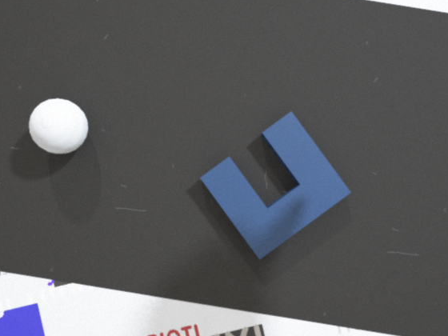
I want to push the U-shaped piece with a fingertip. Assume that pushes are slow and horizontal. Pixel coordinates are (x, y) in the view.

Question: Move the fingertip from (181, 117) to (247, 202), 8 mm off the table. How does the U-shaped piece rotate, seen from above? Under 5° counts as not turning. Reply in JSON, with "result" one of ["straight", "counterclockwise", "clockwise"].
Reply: {"result": "counterclockwise"}
